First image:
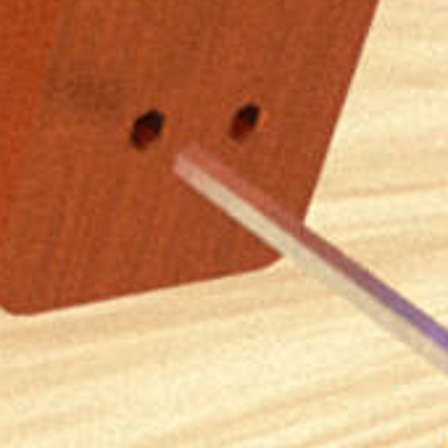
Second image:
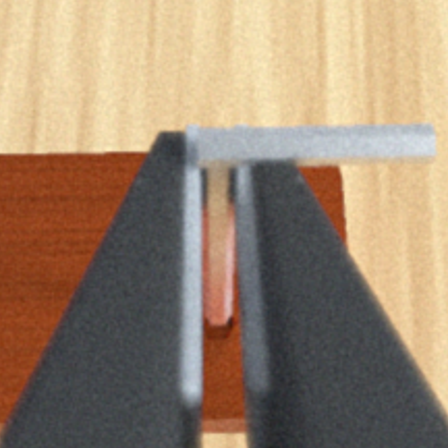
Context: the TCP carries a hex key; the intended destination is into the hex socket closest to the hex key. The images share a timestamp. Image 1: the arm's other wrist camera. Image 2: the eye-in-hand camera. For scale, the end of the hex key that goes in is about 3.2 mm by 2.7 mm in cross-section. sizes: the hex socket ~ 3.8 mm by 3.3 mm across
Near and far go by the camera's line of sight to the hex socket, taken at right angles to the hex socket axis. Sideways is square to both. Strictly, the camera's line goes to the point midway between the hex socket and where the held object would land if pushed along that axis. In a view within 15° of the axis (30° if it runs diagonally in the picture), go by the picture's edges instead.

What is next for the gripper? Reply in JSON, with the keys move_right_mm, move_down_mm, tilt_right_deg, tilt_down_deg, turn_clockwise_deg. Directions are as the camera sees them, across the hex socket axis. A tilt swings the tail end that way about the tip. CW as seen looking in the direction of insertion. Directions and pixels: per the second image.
{"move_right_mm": 0.0, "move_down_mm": -0.2, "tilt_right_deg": 0, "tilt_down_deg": 0, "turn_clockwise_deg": 0}
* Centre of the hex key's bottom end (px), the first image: (187, 159)
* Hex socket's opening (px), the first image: (150, 129)
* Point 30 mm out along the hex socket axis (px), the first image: (415, 327)
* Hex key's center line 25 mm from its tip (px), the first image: (413, 326)
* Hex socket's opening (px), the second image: (217, 322)
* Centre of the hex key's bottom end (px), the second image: (217, 313)
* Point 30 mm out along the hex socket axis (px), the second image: (217, 242)
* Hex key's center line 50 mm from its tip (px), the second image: (217, 139)
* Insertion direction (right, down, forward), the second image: [0.01, 0.46, 0.89]
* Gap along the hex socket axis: 4.9 mm
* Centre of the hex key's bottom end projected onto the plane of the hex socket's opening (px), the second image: (217, 324)
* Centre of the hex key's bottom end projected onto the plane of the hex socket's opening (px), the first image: (147, 130)
